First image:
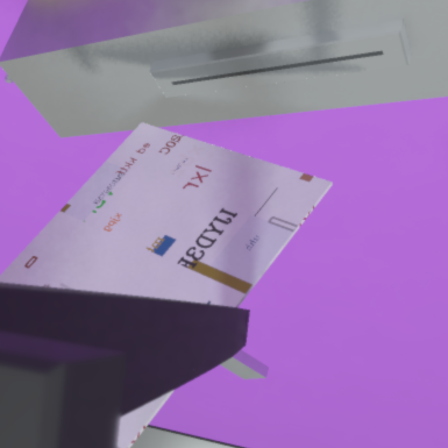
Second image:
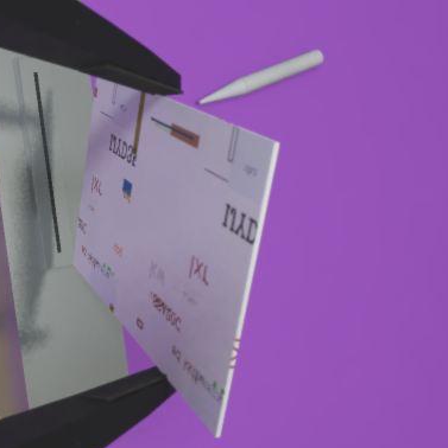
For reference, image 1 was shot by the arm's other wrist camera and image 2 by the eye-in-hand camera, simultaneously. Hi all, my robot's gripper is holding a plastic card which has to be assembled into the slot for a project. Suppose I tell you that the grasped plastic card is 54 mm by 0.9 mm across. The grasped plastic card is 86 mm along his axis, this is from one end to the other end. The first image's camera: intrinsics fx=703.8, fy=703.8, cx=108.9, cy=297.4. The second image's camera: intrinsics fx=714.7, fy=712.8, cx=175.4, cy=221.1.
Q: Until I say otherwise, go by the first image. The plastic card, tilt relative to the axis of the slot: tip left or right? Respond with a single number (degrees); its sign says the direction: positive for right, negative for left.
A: 20.0
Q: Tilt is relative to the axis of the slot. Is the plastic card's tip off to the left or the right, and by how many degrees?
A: The right, 20.0°
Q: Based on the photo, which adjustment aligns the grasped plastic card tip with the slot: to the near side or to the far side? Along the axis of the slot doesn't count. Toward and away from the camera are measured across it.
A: near side
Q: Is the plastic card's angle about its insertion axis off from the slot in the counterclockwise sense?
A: No.
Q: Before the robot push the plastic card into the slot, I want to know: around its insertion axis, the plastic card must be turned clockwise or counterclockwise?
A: Counterclockwise
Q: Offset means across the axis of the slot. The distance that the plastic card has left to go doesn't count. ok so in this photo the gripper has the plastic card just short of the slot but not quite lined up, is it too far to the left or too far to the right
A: too far to the left
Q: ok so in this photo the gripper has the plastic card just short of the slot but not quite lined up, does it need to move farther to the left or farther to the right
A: farther to the right
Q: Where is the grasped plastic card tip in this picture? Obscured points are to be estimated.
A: [228, 150]
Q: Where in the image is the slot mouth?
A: [267, 69]
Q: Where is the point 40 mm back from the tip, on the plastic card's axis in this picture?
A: [124, 272]
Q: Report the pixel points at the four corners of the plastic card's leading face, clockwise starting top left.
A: [145, 123], [326, 179], [326, 182], [146, 125]
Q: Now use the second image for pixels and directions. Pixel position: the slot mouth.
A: [47, 163]
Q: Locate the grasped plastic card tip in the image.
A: [85, 170]
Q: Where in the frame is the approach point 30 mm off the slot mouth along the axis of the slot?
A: [94, 155]
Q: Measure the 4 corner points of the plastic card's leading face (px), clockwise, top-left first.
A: [96, 75], [99, 76], [76, 258], [73, 258]
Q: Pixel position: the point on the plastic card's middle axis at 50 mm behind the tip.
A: [160, 230]
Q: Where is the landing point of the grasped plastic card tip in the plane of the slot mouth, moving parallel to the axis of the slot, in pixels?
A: [48, 175]
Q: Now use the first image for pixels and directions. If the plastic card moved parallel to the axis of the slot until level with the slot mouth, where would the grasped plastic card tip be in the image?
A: [253, 70]
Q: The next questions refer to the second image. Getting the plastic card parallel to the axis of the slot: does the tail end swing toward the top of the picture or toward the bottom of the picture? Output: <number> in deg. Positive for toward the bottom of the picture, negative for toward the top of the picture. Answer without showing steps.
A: -16.8
